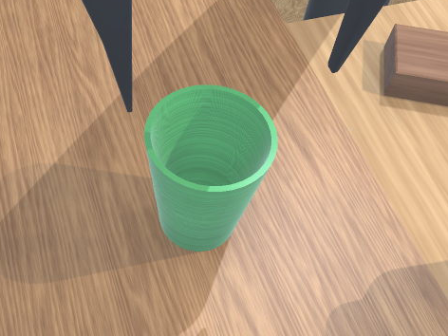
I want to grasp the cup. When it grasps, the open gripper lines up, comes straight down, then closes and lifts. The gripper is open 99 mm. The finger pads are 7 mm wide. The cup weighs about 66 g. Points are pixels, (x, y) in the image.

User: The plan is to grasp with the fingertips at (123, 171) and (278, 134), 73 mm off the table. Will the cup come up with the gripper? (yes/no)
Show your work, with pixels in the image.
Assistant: Way in: clear.
The fingers overlap it by 23 mm from their tips.
Width at the pads: 74 mm
Once gripped, the pads press on it about 5° from head-on.
Weight: about 66 g
Center of mass: (202, 182), 5 mm horizontally from the middle of where it's gripped
The pads can hold that.
Answer: yes
